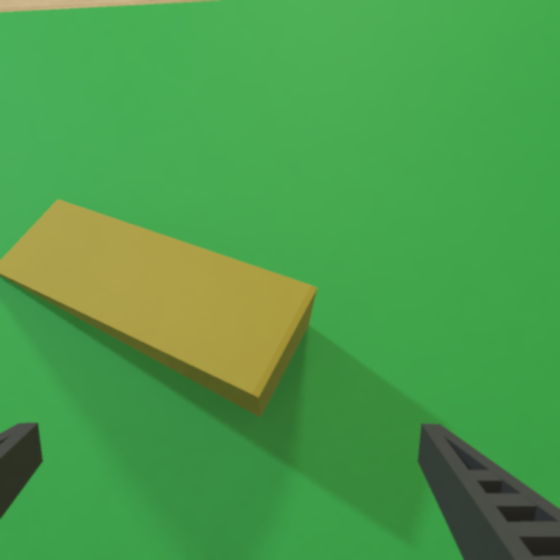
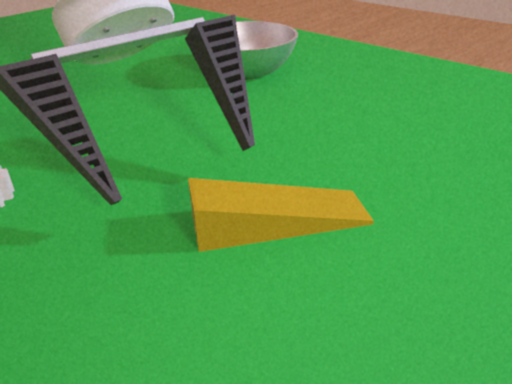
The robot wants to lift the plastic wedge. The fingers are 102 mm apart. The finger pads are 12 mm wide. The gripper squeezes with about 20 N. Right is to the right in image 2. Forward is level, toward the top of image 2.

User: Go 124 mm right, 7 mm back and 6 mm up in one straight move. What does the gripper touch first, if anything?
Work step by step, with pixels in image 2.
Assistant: Path of the gripper's tip: [188, 172] to [372, 166]
Height above the table: 28 mm to 34 mm
After 46 mm, a finger hits the plastic wedge at [192, 198].
Answer: The plastic wedge
